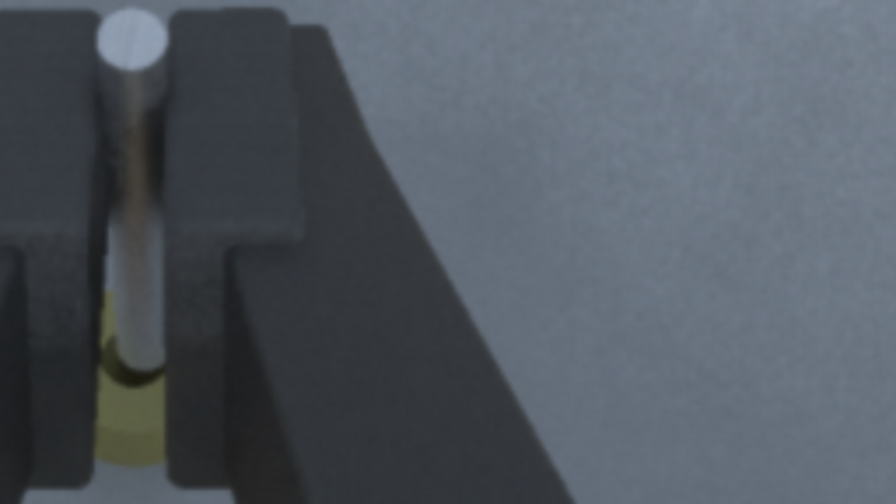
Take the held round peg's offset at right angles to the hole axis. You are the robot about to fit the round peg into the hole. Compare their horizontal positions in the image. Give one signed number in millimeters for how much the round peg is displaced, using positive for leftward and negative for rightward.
-0.8 mm
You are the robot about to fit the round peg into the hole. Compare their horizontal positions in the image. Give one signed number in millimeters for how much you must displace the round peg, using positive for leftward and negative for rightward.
+0.8 mm
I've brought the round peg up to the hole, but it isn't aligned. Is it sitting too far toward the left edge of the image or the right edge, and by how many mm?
The right edge, 0.8 mm
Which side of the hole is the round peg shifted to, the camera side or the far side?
The camera side, 2.4 mm.
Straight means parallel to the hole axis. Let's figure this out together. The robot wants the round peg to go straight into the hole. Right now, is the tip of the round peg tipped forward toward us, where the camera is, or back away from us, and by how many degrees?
Back away from us, 6 degrees.
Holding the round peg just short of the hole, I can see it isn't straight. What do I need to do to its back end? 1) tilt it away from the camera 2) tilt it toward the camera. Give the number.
1
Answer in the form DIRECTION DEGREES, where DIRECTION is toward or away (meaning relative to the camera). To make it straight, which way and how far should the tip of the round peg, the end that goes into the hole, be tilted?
toward 6
